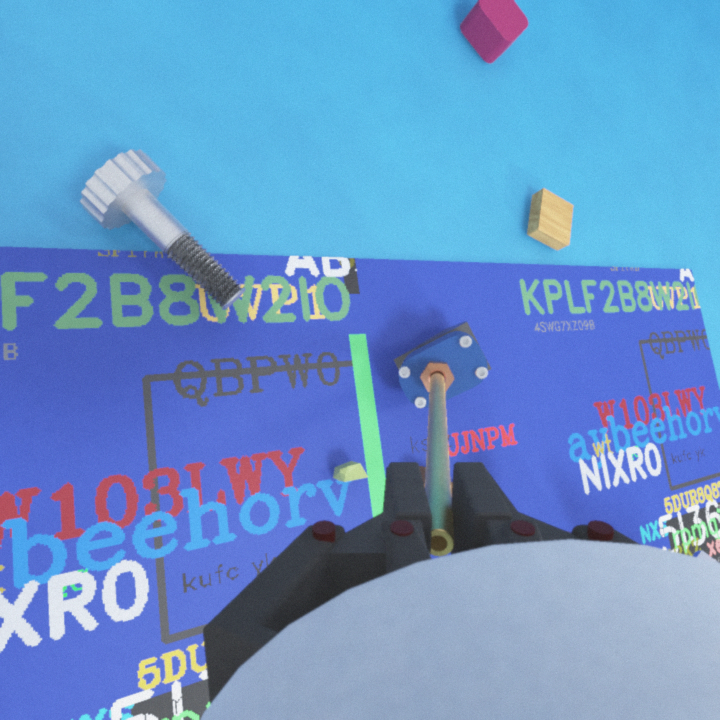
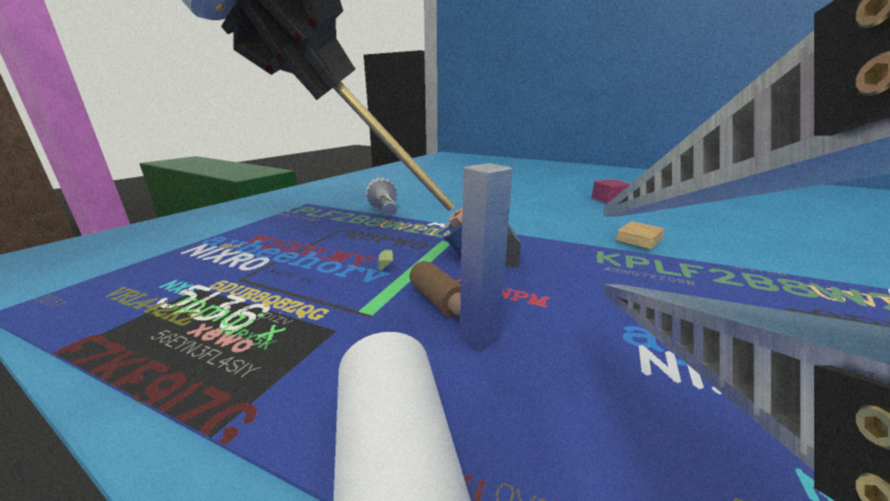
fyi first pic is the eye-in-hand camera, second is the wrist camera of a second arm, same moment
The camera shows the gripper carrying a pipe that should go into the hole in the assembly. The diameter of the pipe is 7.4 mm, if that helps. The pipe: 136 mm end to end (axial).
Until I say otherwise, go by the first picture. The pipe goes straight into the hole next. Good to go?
Not yet. Tilt the pipe's rear end 6 degrees up in the image, pivoting on its tip. Then slide it straight in.
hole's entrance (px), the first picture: (437, 378)
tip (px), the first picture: (437, 380)
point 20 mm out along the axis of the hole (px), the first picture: (437, 385)
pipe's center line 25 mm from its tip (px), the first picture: (437, 395)
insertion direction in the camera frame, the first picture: [0.16, -0.14, 0.98]
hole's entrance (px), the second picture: (456, 213)
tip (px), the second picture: (451, 207)
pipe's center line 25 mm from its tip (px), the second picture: (430, 185)
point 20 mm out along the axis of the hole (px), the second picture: (441, 195)
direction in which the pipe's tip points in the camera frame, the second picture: [0.66, 0.65, 0.38]
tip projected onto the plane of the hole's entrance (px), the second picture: (456, 213)
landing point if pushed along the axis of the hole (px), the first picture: (437, 378)
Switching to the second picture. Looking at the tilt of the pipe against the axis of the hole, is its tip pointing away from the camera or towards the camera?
away
